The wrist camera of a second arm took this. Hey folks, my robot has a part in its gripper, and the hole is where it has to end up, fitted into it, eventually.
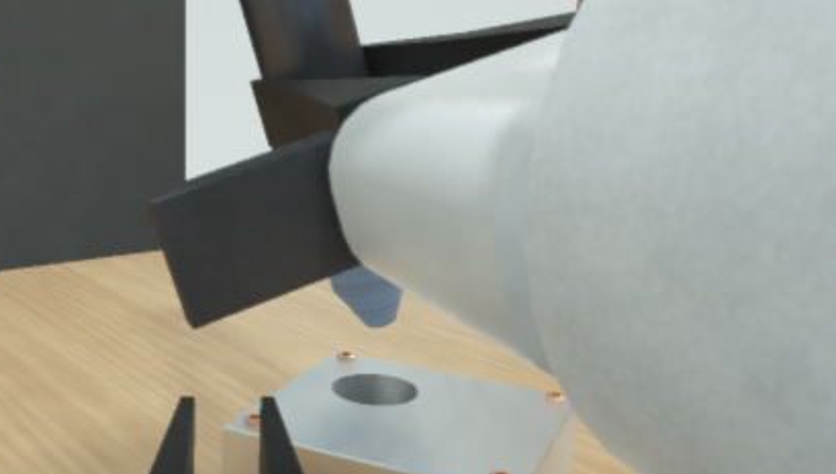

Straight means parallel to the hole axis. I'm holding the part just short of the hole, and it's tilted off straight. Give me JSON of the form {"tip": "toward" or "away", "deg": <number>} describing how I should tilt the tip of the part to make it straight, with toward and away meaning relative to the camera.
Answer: {"tip": "toward", "deg": 7}
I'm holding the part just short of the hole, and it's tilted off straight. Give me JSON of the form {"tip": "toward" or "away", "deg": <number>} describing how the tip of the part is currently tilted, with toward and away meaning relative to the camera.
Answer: {"tip": "away", "deg": 7}
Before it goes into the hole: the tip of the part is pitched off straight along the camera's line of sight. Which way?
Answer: Away from the lens
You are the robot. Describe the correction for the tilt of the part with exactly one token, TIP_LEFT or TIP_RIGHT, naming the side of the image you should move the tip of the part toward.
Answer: TIP_LEFT
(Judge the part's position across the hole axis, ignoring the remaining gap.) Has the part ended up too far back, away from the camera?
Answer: Yes
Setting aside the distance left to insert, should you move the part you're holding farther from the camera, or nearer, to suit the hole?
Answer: Nearer
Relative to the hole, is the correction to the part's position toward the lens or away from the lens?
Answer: Toward the lens
